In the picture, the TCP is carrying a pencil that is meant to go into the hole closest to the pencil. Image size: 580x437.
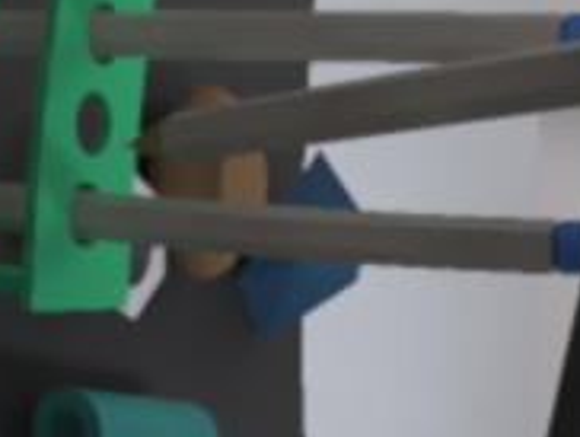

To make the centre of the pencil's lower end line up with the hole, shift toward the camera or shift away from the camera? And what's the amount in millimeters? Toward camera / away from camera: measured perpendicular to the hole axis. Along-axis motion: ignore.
away, 3 mm

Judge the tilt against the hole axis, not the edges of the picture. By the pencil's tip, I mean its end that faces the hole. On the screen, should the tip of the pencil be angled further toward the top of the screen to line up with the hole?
Yes

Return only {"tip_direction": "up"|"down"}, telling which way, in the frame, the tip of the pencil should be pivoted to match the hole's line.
{"tip_direction": "up"}

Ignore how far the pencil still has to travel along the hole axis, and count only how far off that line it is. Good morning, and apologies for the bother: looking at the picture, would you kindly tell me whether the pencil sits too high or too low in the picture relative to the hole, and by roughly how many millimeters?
Too low, by 4 mm

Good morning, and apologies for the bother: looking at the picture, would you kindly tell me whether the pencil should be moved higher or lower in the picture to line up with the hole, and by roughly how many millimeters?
Higher, by 4 mm

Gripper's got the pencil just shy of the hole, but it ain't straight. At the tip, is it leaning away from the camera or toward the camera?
Away

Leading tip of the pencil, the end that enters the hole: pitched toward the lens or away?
Away
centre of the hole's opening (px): (93,123)
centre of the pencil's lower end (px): (125,146)
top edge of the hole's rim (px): (95,90)
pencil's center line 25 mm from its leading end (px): (222,130)
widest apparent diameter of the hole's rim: 66 px
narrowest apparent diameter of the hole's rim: 36 px
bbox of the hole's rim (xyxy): [75, 90, 111, 156]
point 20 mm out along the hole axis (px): (184,128)
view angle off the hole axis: 54°
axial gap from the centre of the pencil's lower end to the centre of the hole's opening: 9 mm
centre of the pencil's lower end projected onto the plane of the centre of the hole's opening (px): (83,144)
